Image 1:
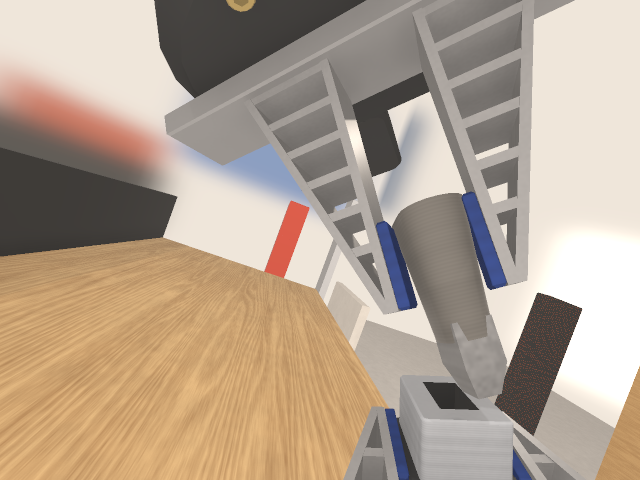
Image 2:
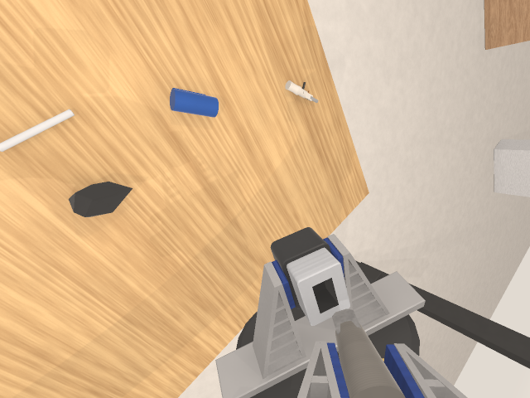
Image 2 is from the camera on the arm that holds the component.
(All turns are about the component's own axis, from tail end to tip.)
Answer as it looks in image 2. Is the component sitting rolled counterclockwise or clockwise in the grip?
Counterclockwise

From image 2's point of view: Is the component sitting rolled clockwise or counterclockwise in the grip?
Counterclockwise

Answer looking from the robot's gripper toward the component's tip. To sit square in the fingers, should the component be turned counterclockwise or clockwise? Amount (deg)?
21° clockwise

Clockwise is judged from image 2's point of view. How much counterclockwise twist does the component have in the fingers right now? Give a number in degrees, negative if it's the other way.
21
